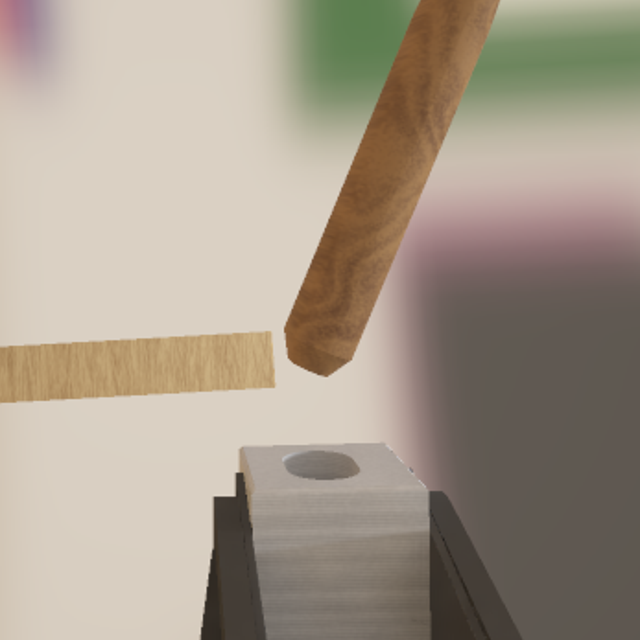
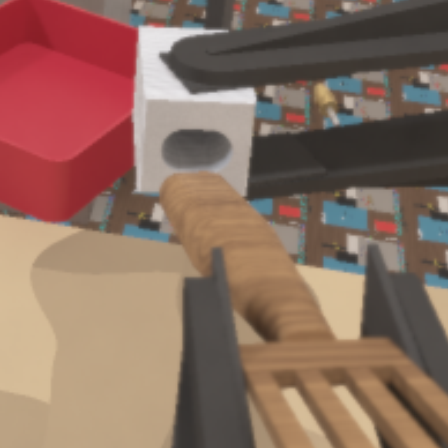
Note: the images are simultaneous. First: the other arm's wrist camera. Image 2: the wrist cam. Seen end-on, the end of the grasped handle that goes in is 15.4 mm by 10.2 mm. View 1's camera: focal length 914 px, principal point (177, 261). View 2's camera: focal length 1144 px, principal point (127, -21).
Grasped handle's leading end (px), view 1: (307, 366)
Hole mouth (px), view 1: (320, 464)
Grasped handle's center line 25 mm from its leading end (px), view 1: (368, 220)
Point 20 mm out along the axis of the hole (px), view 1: (318, 337)
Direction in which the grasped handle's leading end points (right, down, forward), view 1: [-0.37, 0.93, 0.07]
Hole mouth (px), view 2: (196, 151)
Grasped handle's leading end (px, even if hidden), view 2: (192, 192)
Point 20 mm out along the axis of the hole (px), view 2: (204, 199)
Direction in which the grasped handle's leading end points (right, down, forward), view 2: [-0.06, 0.03, 1.00]
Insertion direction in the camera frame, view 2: [-0.02, -0.37, 0.93]
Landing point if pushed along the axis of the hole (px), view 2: (187, 156)
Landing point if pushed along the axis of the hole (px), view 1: (308, 461)
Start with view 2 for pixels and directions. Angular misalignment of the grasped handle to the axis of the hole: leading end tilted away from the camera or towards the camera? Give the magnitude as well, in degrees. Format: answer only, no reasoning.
23° away
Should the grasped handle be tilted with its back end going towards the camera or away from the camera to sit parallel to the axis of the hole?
Away
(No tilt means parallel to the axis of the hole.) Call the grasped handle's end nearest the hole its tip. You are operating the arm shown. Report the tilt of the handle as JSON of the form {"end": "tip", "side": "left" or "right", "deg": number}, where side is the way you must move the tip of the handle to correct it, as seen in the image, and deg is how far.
{"end": "tip", "side": "right", "deg": 6}
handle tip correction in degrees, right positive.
6
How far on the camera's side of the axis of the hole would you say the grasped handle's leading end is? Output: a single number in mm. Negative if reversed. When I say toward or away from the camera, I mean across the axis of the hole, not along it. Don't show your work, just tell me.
-1
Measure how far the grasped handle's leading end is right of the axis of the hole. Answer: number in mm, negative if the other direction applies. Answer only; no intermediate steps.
-2
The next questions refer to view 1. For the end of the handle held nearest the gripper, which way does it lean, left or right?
right
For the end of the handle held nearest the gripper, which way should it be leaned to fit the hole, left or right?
left
